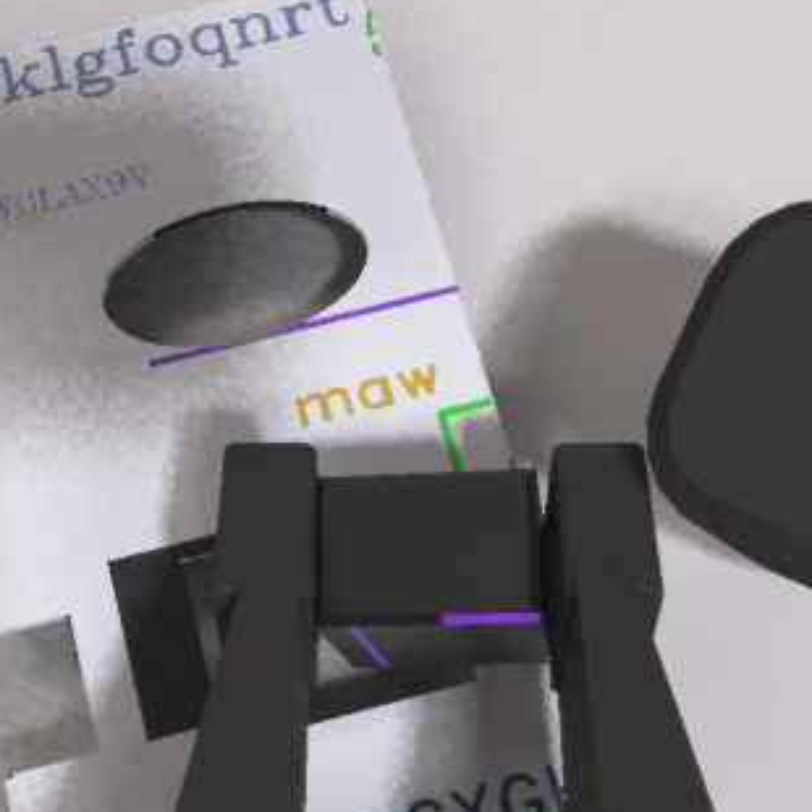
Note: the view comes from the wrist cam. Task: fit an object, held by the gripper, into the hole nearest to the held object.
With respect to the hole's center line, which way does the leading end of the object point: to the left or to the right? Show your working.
Leading end at (450,601)
20 mm back along its center line: (431,560)
If it were straight, that would be at (458,546)
The difference has a component of 26.8 px to the left
At about 10.49 px/mm, that's 26.8 / 10.49 = 2.6 mm
Its tail end leans asin(2.6 / 20) = 7° that way, so its leading end points to the right
Answer: right

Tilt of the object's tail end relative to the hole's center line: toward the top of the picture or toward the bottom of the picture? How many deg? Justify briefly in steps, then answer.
Leading end at (450,601)
20 mm back along its center line: (431,560)
If it were straight, that would be at (458,546)
The difference has a component of 13.9 px toward the bottom of the picture
At about 10.03 px/mm, that's 13.9 / 10.03 = 1.4 mm
Its tail end leans asin(1.4 / 20) = 4° that way, so its leading end points toward the top of the picture
Answer: down, 4°

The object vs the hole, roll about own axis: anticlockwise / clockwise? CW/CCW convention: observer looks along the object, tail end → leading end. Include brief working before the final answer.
Across its leading end, its midline runs from (364,603) to (538,598)
Matched to the hole, that would run from (367,626) to (534,576)
So it's rolled about 15° clockwise
Answer: clockwise

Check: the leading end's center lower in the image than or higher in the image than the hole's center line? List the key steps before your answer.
Leading end at (450,601), hole at (327,617)
Gap along the axis ≈ 1.8 mm
Pushed straight in, it lands at (450,605)
Its miss has a component of 12.2 px toward the top of the picture
Scale that way ≈ 8.87 px/mm
Offset = 12.2 / 8.87 = 1.4 mm
Answer: higher

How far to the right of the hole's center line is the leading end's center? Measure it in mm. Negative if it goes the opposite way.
13.4

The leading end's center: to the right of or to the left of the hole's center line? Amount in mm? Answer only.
right, 13.4 mm
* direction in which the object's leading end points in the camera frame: [0.13, 0.24, 0.96]
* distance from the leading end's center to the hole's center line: 13.4 mm
